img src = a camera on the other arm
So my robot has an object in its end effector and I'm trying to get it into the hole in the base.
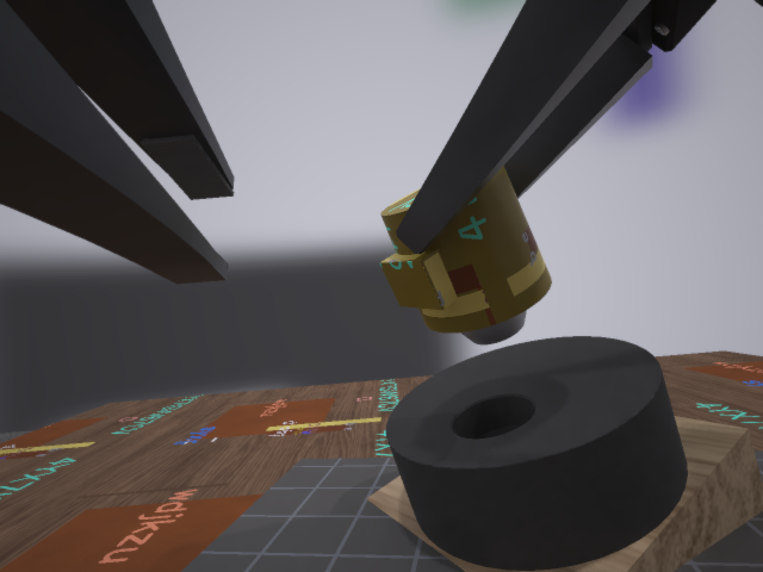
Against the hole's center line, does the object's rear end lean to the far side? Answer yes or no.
No

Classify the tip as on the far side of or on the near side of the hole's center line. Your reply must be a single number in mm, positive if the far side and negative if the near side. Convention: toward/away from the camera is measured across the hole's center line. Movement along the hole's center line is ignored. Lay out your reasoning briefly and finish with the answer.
Tip at [497, 329], hole at [492, 414]
Gap along the axis ≈ 30.7 mm
Pushed straight in, it lands at [517, 393]
Its miss has a component of 13.9 px to the far side
Scale that way ≈ 1.01 px/mm
Offset = 13.9 / 1.01 = 13.8 mm
So: 13.8

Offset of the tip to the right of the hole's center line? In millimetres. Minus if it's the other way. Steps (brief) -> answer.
Tip at [497, 329], hole at [492, 414]
Gap along the axis ≈ 30.7 mm
Pushed straight in, it lands at [517, 393]
Its miss has a component of 30.8 px right
Scale that way ≈ 2.36 px/mm
Offset = 30.8 / 2.36 = 13.1 mm
So: 13.1

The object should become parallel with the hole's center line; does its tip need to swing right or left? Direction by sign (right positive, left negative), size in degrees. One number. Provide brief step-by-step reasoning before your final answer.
Tip at [497, 329]
30 mm back along its center line: [471, 268]
If it were straight, that would be at [476, 263]
The difference has a component of 5.8 px left
At about 2.42 px/mm, that's 5.8 / 2.42 = 2.4 mm
Its rear end leans asin(2.4 / 30) = 5° that way, so its tip points right
So: -5

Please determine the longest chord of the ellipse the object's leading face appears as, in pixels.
57 px

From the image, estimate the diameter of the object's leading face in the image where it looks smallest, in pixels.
25 px

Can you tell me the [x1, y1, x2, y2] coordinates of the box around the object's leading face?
[470, 314, 524, 344]

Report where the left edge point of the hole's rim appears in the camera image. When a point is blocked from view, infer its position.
[452, 425]

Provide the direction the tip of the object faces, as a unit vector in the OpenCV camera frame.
[0.41, 0.86, 0.29]
